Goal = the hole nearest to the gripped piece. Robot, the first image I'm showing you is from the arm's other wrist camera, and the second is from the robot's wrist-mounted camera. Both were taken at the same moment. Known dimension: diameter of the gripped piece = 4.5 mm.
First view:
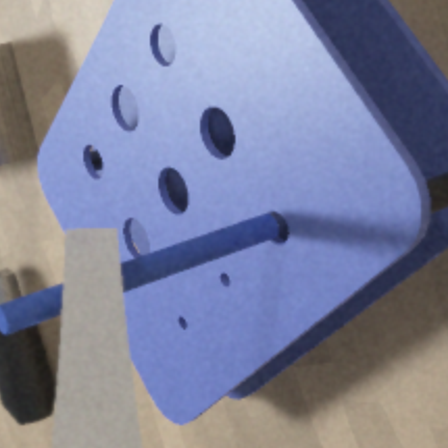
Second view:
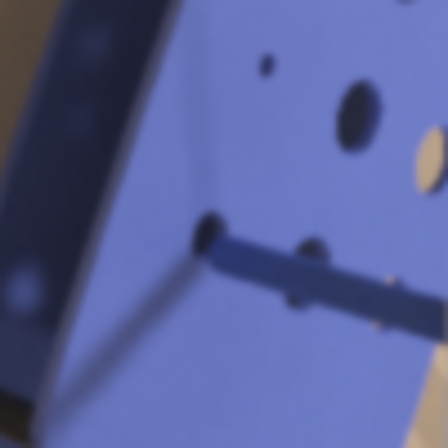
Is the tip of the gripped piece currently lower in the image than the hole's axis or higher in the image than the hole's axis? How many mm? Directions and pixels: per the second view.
1.3 mm lower
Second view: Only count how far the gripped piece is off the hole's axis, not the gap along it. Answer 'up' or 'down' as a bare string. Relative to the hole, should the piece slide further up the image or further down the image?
up
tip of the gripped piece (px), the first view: (270, 225)
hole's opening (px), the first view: (276, 228)
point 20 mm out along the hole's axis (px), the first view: (181, 261)
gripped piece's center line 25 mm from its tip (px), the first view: (147, 268)
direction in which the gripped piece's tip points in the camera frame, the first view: [0.86, -0.26, 0.43]
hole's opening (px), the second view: (209, 237)
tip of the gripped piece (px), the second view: (221, 253)
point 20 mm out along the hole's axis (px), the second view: (356, 281)
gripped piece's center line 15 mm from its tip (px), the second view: (330, 286)
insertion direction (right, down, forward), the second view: [-0.82, -0.22, 0.53]
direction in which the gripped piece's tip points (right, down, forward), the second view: [-0.82, -0.22, 0.53]
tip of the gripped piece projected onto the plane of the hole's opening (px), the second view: (208, 249)
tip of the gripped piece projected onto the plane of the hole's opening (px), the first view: (278, 222)
